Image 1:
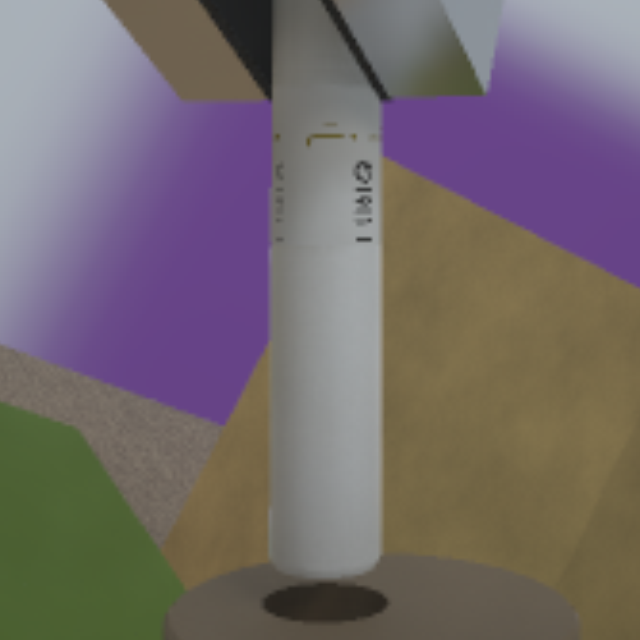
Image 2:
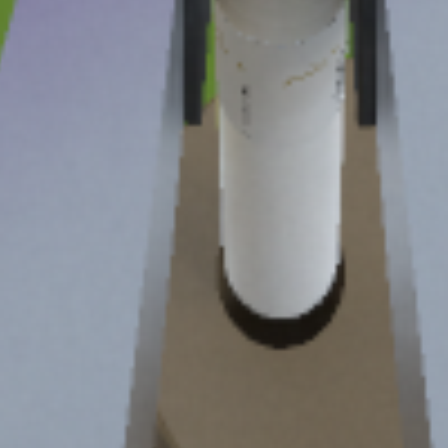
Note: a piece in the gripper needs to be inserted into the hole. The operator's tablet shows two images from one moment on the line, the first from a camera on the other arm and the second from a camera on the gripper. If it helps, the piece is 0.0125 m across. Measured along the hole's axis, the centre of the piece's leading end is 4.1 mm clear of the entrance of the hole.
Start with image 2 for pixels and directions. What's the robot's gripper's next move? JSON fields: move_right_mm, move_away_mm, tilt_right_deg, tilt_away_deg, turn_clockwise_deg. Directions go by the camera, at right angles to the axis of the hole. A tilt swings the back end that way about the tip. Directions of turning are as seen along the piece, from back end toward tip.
{"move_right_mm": 0.0, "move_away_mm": 0.1, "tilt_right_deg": 0, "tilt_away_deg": 0, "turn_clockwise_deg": 0}
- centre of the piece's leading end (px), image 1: (324, 564)
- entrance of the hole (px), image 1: (325, 602)
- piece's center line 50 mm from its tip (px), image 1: (326, 118)
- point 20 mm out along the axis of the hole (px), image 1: (325, 419)
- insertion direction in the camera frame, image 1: [0.00, 1.00, -0.10]
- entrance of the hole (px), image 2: (280, 270)
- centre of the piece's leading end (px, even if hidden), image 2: (280, 253)
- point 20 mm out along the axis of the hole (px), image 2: (281, 180)
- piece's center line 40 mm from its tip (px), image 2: (280, 53)
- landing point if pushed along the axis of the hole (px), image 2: (280, 271)
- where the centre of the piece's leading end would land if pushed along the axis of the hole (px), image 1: (324, 602)
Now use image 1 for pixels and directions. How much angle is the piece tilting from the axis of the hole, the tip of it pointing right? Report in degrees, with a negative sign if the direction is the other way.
0.0
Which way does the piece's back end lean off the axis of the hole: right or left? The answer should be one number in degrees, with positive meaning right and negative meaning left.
0.0
